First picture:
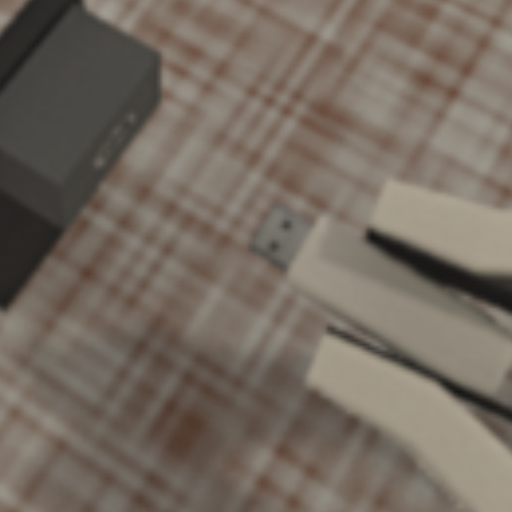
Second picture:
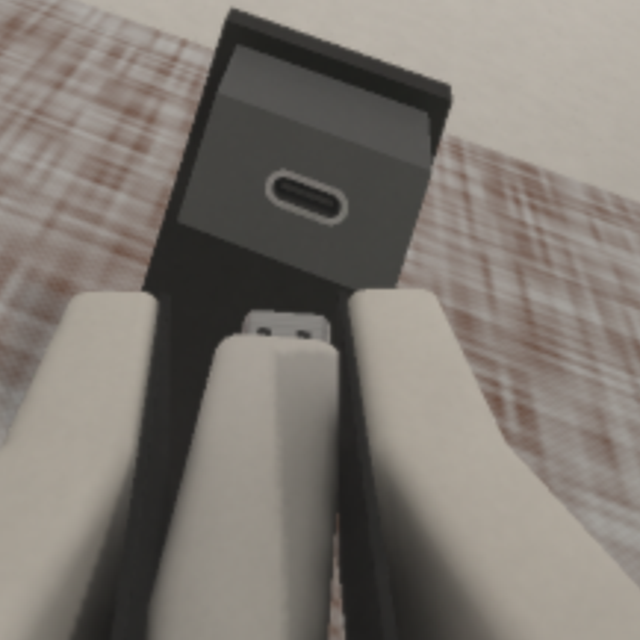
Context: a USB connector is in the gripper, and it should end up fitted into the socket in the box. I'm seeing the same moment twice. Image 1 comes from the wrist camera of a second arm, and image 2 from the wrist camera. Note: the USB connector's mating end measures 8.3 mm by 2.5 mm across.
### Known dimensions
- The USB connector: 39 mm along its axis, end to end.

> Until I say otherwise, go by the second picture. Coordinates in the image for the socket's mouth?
[306, 197]
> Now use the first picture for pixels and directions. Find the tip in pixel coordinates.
[261, 225]
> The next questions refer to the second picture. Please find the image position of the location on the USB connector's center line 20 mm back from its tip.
[261, 487]
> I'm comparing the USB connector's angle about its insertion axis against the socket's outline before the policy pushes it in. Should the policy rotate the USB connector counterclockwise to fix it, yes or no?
No.
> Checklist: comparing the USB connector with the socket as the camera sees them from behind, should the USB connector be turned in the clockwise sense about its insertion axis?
Yes
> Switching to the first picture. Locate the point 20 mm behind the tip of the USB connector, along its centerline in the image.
[381, 297]
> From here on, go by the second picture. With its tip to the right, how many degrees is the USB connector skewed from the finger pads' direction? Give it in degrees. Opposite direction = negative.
7.7
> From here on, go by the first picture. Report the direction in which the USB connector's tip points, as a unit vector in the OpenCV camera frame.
[-0.83, -0.46, 0.32]
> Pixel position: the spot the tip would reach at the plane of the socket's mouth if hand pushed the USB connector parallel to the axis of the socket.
[115, 136]
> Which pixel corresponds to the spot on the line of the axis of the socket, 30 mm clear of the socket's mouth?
[280, 240]
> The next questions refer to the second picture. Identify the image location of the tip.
[287, 324]
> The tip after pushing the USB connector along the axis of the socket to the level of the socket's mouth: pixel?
[309, 187]
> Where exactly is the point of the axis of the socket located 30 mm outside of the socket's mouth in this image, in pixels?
[279, 359]
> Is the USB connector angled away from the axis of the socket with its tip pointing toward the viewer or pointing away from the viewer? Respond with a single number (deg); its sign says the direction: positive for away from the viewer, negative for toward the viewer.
0.0
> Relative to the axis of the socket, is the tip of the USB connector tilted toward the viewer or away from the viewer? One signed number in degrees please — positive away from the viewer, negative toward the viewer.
0.0
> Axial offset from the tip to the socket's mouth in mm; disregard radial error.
26.6 mm
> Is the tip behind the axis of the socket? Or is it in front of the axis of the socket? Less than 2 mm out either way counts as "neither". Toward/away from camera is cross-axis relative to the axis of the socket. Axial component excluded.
neither
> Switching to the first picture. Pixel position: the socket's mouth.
[115, 139]
